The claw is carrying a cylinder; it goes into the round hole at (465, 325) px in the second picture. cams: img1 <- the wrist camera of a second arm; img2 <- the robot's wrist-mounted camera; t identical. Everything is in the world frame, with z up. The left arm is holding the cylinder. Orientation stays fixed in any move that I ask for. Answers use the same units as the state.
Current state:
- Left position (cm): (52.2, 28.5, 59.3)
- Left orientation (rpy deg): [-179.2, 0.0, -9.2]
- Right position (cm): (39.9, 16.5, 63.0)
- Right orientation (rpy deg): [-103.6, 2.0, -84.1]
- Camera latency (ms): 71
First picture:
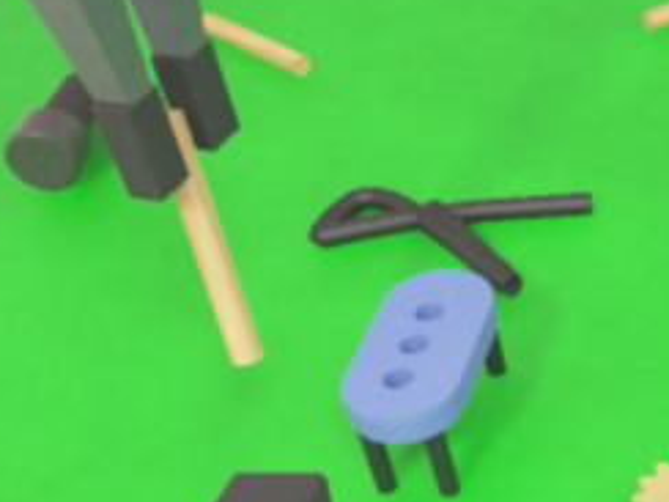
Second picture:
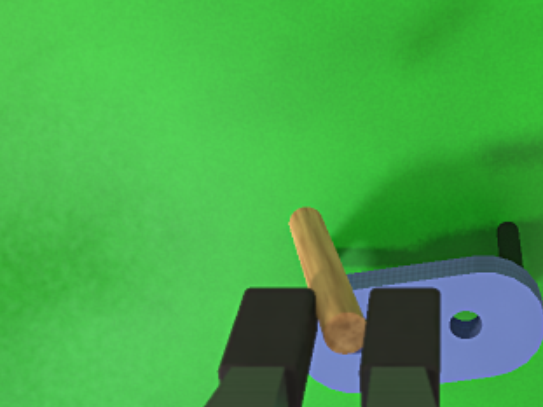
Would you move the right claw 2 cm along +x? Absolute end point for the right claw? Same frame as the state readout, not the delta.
(41.9, 16.5, 63.0)
